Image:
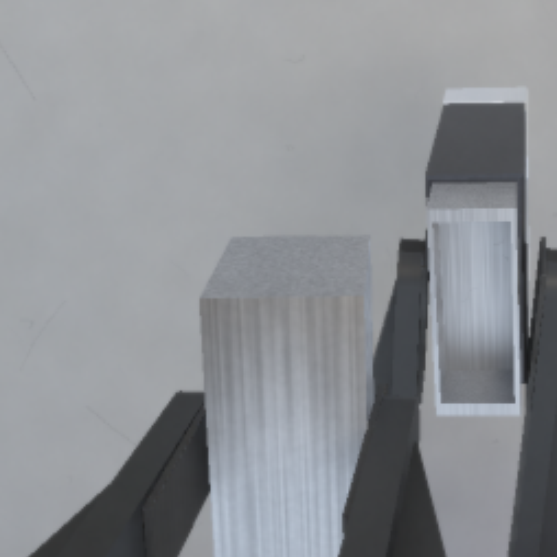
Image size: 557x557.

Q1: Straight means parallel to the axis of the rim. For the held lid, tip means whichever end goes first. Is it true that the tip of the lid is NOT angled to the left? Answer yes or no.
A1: no

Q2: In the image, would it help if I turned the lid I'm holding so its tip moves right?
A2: Yes

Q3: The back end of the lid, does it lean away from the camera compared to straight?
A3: No

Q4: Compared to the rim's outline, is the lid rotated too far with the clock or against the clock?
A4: with

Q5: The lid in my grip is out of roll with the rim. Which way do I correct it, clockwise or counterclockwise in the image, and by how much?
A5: Counterclockwise, by 2°.

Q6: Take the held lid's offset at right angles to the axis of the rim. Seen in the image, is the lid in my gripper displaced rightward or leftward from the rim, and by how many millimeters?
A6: Leftward, 20.7 mm

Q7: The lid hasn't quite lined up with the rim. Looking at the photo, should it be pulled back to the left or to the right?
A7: It should be pulled back to the right.

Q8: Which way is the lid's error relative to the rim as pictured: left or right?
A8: Left
